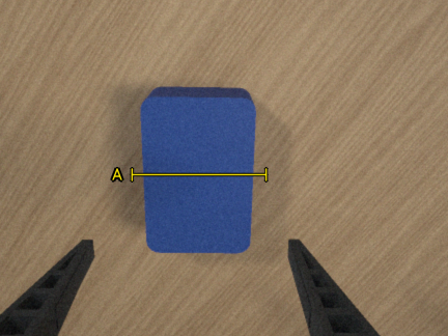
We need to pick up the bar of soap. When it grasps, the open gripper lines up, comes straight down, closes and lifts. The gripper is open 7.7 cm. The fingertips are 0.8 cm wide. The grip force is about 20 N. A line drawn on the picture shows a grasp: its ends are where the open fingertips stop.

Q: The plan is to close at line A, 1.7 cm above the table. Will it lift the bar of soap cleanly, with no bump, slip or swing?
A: Yes.
